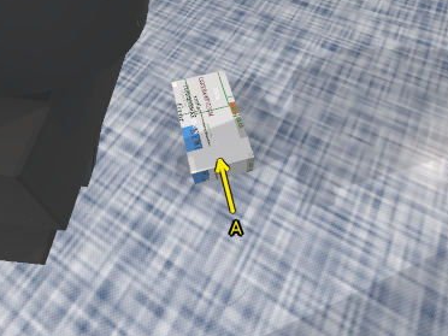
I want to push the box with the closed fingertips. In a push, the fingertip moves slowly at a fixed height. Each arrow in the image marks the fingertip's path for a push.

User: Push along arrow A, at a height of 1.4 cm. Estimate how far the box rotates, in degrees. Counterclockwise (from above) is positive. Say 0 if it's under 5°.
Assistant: 0

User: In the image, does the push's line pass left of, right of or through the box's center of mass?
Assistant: Through it

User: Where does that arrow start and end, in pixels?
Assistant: From (232, 211) to (219, 160)
